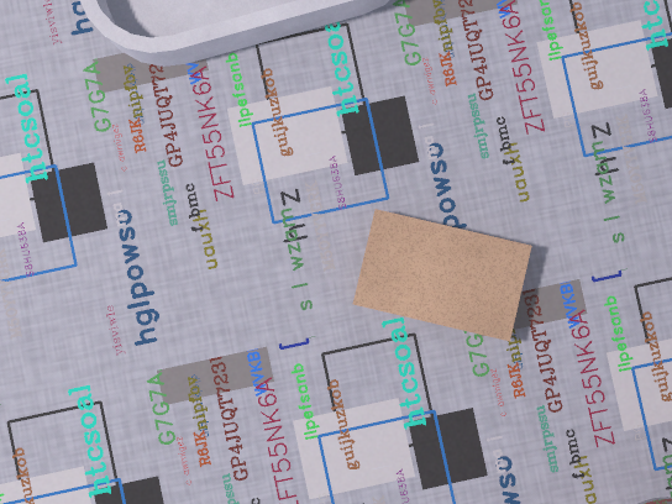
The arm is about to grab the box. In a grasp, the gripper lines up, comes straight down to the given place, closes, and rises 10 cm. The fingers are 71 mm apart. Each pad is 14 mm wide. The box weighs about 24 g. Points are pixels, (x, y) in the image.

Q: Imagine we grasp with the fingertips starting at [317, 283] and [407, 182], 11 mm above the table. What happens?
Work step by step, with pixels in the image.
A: Way in: clear.
The fingers overlap it by 12 mm from their tips.
They meet a corner or a slope.
That's too steep for friction to hold.
Answer: It slips out as the fingers close.
